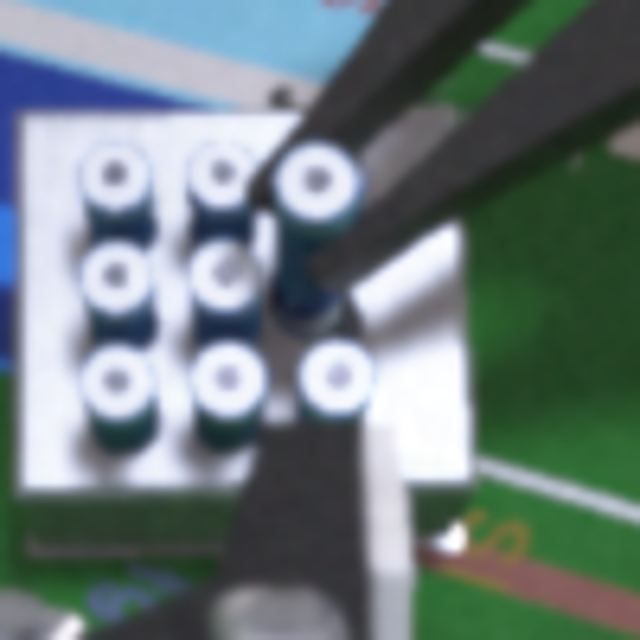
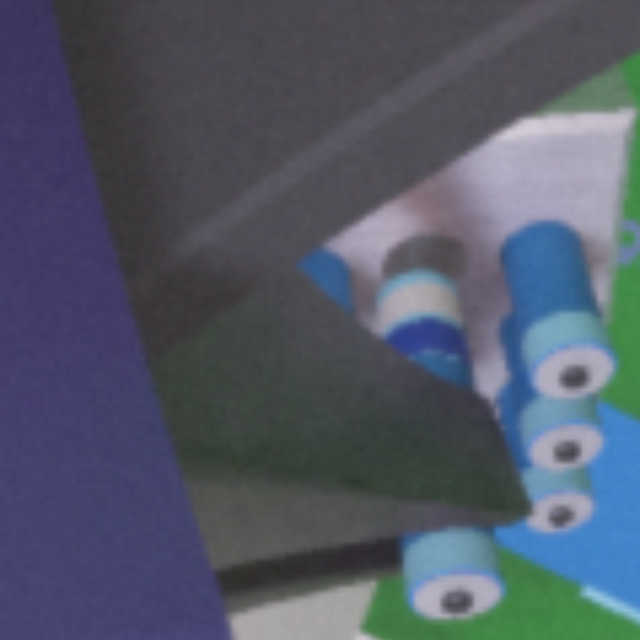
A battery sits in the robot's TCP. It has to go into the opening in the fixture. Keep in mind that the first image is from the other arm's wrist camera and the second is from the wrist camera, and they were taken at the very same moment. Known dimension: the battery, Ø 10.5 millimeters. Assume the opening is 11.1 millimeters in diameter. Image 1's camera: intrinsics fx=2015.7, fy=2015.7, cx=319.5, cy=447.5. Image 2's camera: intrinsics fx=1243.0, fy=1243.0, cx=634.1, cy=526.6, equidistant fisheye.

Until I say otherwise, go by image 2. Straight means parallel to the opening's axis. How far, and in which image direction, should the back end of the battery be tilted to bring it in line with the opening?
2° to the right
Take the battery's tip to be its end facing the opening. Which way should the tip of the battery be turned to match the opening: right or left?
Left
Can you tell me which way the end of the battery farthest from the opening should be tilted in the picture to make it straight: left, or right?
Right
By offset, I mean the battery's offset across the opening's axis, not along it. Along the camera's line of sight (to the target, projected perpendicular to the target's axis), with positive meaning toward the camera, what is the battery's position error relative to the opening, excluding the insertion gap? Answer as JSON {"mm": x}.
{"mm": -3.3}
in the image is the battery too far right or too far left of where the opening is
too far left
